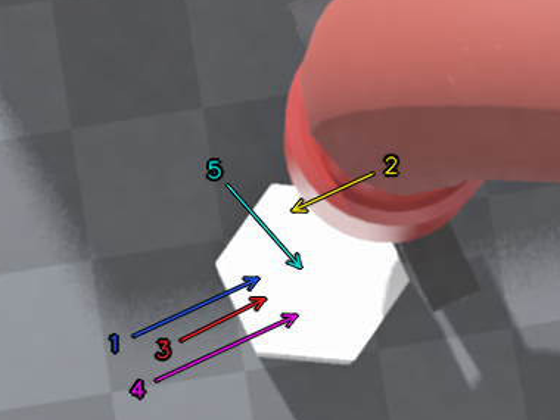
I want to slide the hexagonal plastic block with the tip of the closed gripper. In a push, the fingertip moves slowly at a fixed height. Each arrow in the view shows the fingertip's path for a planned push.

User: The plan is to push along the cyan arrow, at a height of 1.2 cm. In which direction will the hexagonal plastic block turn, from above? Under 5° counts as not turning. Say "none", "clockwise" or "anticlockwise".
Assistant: none
